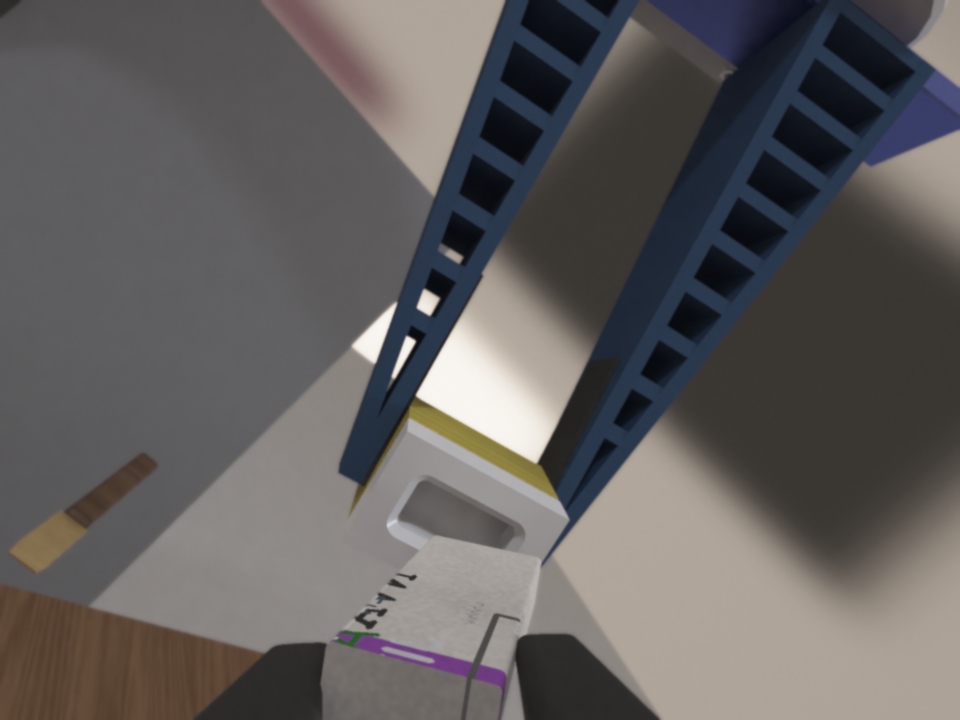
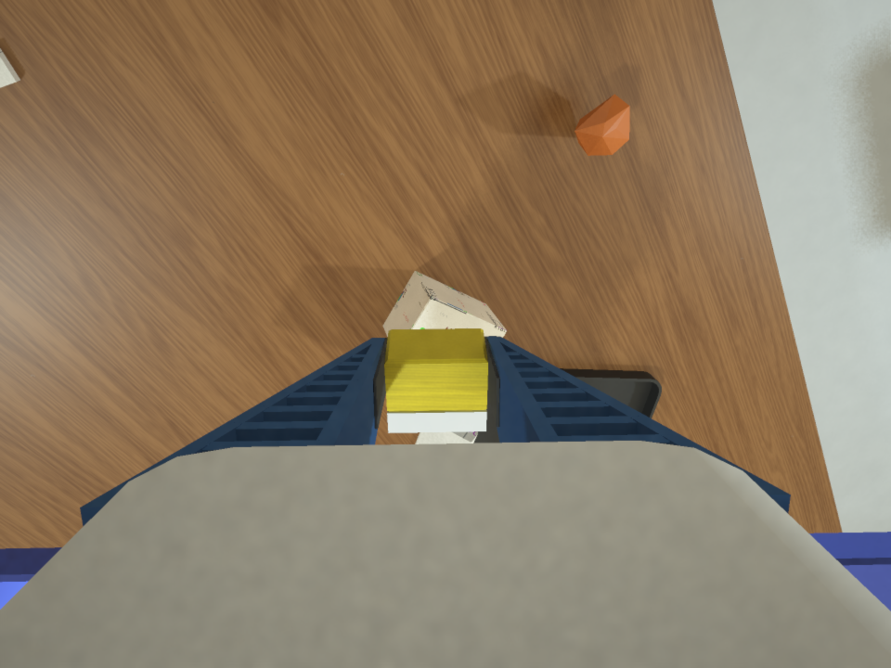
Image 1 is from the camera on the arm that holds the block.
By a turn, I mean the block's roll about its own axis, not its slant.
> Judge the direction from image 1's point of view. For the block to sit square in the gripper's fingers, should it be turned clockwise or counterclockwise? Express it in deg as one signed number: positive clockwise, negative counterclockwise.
-10
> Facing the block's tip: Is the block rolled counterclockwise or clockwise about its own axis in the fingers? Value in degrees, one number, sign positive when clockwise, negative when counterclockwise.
-10
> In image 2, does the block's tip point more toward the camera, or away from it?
toward
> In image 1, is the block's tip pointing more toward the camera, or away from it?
away
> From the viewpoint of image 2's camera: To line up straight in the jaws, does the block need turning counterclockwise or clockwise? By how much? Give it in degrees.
10° clockwise
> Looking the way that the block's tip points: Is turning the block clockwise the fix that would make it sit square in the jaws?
no
